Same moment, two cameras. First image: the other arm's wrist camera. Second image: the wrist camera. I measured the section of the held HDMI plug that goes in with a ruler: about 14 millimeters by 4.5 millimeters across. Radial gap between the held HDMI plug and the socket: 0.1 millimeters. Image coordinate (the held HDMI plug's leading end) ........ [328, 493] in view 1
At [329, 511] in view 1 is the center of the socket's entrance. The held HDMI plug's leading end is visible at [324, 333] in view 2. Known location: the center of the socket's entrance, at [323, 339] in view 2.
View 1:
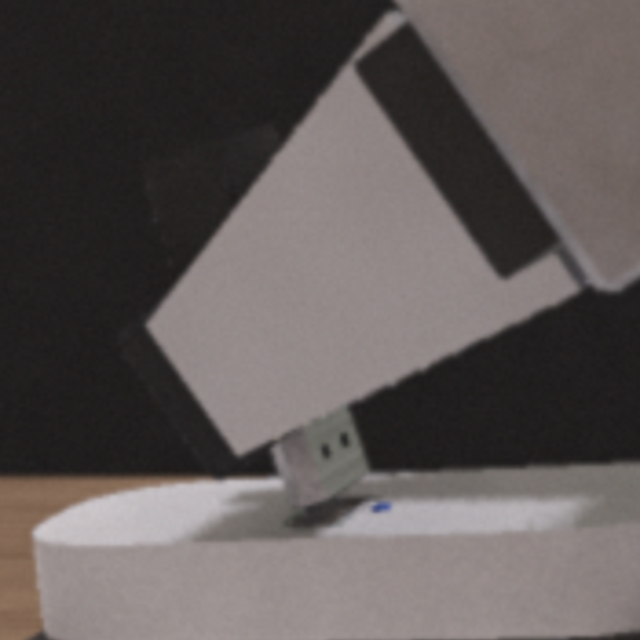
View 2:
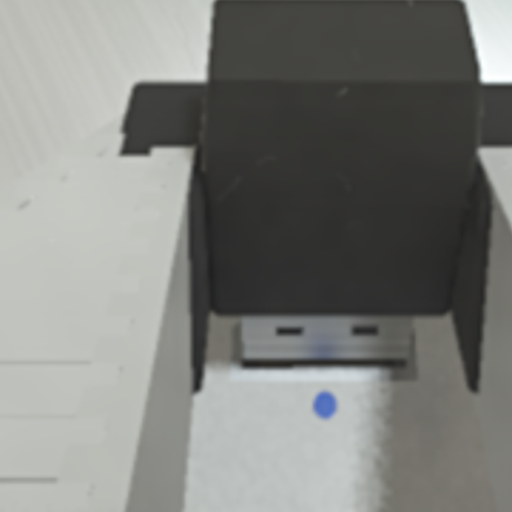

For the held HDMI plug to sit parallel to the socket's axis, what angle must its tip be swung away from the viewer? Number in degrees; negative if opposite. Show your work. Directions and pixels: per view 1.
If it were straight, the held HDMI plug would be seen about 80° from end-on
It's seen about 85° from end-on
Its rear end leans 85 - 80 = 5° away from the viewer, so its tip points toward the viewer
=> +5
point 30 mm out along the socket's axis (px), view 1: [301, 201]
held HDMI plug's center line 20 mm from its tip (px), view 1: [261, 298]
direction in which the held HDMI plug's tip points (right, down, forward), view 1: [0.33, 0.93, 0.16]
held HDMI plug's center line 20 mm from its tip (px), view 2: [333, 184]
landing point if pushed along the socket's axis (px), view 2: [323, 339]
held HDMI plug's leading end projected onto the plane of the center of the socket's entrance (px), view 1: [330, 511]
